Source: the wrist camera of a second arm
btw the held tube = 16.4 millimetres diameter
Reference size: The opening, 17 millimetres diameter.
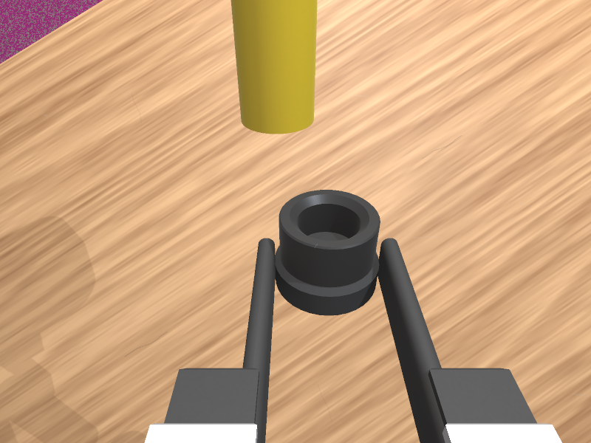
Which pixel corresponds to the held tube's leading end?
(277, 118)
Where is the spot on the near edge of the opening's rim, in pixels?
(330, 235)
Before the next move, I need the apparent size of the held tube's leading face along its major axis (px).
72 px
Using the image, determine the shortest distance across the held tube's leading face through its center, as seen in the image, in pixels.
28 px
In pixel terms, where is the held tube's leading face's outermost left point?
(241, 118)
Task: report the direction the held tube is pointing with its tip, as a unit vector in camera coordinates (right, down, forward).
[0.00, 0.80, 0.60]
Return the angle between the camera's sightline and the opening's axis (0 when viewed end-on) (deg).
55 deg
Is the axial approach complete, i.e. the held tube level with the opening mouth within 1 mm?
No
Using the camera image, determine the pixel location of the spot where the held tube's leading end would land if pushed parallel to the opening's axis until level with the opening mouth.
(280, 213)
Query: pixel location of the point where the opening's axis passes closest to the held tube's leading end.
(335, 120)
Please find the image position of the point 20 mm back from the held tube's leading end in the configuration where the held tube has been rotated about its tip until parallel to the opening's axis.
(274, 20)
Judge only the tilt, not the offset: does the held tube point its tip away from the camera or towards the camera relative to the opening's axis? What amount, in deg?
0 deg
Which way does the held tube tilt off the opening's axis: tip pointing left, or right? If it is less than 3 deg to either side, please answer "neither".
neither
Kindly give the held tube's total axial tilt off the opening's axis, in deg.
0 deg
